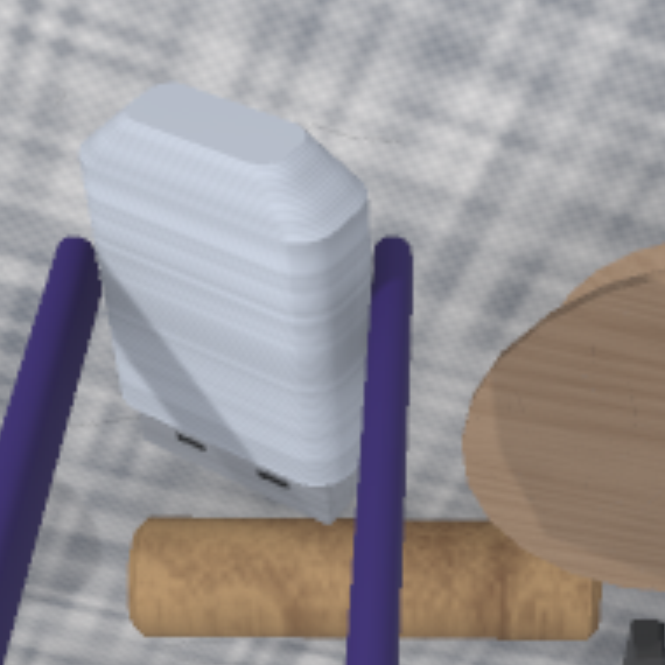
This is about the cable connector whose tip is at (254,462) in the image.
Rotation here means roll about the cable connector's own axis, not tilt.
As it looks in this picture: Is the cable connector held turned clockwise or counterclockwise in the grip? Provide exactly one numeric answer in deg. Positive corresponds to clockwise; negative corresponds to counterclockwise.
30.7

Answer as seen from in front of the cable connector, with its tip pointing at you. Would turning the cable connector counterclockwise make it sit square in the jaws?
no

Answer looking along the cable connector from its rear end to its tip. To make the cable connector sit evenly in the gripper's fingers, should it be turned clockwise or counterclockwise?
counterclockwise
